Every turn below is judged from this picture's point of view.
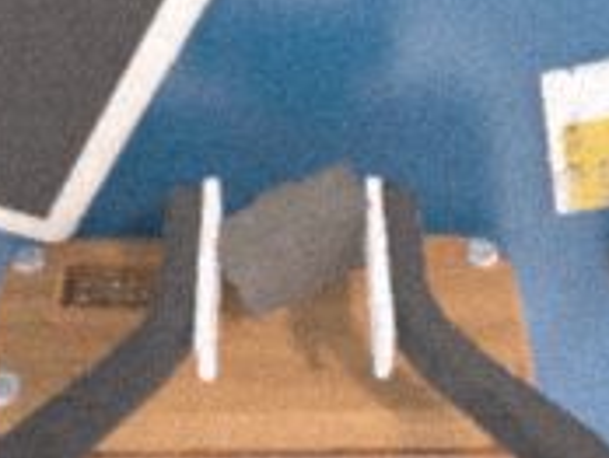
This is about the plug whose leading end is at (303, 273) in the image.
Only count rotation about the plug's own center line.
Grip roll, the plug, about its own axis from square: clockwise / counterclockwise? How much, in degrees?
Counterclockwise, 25°
